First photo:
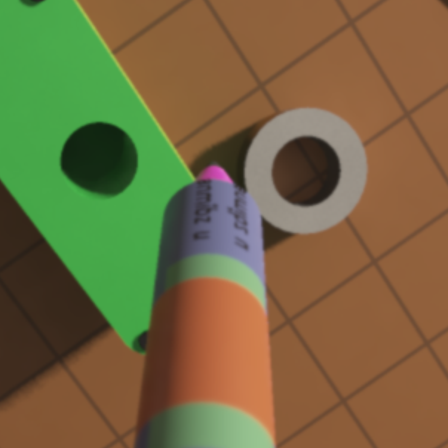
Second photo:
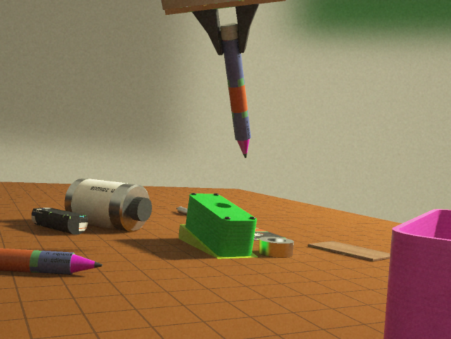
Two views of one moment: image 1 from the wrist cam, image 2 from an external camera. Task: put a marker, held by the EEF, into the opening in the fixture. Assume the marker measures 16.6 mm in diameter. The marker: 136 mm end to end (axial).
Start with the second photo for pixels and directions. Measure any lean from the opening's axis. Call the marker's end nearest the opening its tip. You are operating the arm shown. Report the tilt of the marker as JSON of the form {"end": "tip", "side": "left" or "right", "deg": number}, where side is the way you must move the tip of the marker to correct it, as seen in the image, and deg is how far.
{"end": "tip", "side": "left", "deg": 15}
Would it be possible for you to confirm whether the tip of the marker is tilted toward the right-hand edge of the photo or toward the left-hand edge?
It is tilted toward the right-hand edge.
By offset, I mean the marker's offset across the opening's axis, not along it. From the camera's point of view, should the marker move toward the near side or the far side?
Toward the near side.
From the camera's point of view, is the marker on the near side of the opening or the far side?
The far side.
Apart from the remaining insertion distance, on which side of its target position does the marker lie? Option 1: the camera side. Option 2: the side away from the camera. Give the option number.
2
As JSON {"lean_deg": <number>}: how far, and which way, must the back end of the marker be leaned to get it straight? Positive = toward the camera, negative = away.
{"lean_deg": -14}
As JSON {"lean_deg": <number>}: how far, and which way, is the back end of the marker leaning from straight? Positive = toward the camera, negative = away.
{"lean_deg": 14}
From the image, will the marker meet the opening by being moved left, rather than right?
Yes
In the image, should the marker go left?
Yes
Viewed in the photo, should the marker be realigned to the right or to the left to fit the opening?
Left
